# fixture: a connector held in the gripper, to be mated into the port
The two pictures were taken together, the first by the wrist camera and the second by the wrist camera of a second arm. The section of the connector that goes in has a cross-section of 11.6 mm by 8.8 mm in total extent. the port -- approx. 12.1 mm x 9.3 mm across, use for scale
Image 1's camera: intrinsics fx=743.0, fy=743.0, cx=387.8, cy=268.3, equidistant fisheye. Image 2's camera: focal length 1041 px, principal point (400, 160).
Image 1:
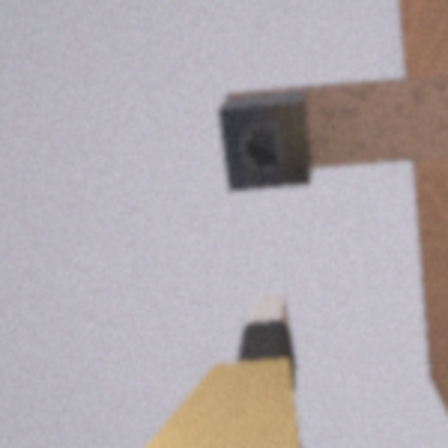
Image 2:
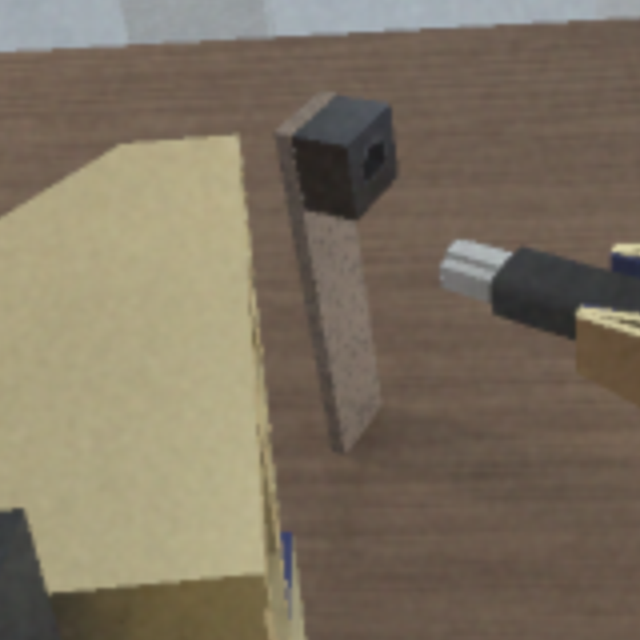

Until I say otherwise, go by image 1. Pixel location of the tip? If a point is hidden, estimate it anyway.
(274, 312)
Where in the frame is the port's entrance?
(264, 147)
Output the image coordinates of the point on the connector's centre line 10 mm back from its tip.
(271, 335)
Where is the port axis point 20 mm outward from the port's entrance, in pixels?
(257, 167)
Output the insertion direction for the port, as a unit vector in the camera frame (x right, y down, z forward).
[-0.06, -0.42, 0.91]
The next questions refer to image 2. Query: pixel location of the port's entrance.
(374, 161)
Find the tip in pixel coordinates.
(452, 263)
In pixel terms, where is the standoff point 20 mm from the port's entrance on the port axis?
(438, 173)
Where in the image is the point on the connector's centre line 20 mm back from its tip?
(526, 285)
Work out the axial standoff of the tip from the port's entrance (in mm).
39.5
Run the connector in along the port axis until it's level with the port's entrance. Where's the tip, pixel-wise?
(313, 232)
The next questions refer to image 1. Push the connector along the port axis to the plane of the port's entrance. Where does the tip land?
(284, 251)
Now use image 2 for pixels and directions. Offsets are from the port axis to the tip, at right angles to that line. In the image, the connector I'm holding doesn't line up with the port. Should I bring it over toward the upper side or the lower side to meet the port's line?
upper
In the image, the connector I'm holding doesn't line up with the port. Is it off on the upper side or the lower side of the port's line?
lower
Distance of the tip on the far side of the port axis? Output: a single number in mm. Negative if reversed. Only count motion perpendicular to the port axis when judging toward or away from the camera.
-25.1
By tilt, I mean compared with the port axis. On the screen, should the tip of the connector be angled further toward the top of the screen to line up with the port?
No
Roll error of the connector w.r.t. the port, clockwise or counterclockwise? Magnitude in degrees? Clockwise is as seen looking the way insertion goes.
0.0°
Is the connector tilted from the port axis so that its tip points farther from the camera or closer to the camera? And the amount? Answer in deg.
5.9° farther
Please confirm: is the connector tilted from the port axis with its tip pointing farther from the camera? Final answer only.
Yes
